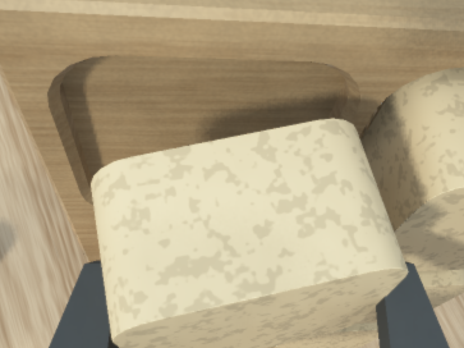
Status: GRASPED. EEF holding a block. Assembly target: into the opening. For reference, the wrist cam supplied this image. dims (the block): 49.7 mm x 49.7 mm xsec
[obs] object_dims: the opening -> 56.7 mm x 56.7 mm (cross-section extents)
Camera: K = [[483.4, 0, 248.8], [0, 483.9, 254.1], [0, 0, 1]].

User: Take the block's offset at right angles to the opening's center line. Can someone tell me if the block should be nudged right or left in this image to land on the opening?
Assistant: It should be nudged left.
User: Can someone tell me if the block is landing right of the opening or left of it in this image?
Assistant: It's landing right of it.
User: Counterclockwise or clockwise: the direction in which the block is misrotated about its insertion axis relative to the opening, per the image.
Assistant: counterclockwise
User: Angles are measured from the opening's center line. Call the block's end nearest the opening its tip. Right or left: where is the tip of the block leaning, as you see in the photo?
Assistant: left
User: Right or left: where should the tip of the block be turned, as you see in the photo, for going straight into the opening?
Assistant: right
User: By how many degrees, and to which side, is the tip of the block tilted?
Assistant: 7.8° to the left
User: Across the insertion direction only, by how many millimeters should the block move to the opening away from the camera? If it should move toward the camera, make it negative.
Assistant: +2 mm
